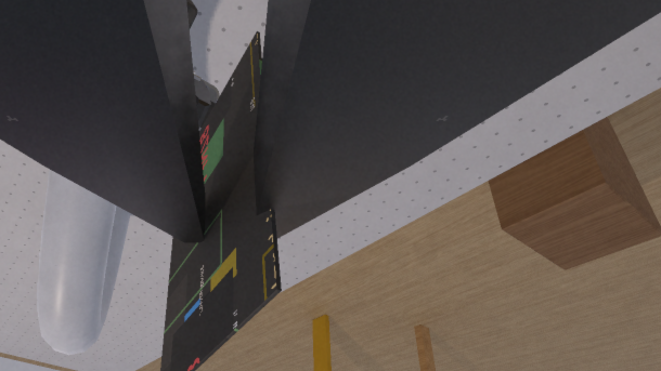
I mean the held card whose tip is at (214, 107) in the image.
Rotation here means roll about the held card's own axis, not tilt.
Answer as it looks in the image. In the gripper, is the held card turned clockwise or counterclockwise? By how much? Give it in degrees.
clockwise, 28°
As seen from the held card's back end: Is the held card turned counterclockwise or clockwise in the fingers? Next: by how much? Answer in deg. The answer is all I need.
clockwise, 28°
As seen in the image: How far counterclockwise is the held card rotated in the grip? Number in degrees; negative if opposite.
-28
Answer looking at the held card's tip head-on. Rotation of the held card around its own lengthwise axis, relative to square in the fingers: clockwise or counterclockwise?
counterclockwise
